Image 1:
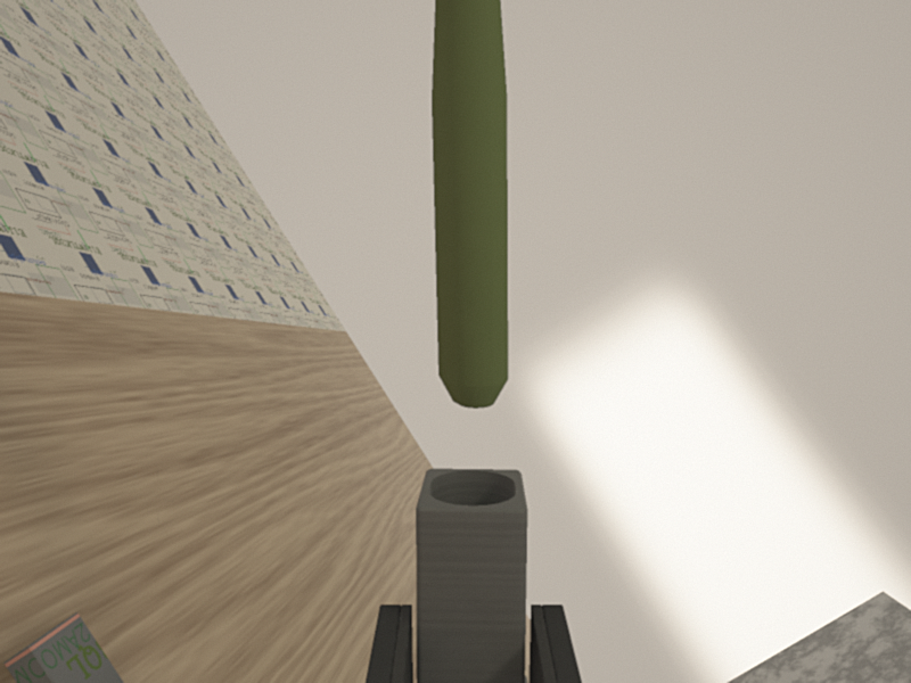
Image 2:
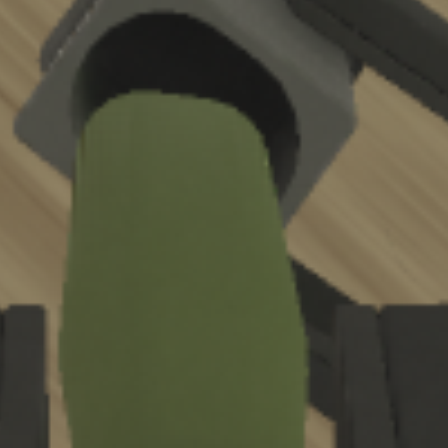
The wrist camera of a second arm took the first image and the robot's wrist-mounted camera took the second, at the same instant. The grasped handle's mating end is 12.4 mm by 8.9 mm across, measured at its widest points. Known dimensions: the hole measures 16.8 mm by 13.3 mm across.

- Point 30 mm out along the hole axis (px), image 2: (163, 201)
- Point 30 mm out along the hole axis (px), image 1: (473, 292)
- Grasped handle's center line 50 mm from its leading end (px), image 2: (185, 395)
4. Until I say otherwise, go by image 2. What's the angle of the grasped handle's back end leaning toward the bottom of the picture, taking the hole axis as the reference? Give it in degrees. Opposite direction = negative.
3.8
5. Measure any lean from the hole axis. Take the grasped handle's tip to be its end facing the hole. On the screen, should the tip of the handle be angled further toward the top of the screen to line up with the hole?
No
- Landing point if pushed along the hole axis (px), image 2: (179, 121)
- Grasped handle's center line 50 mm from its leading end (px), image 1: (468, 53)
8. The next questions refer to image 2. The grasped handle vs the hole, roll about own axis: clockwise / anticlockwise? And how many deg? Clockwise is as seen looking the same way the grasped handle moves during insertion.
Anticlockwise, 29.1 deg
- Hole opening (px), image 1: (472, 486)
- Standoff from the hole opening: 0.0134 m
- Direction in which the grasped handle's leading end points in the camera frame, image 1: [0.02, 0.98, 0.21]
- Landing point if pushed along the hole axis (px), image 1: (472, 486)
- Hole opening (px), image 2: (184, 124)
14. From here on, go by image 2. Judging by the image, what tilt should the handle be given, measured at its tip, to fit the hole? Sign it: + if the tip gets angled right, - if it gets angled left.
3.3°
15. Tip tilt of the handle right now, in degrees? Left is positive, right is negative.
+3.3°
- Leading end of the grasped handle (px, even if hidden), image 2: (171, 152)
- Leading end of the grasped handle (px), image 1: (473, 401)
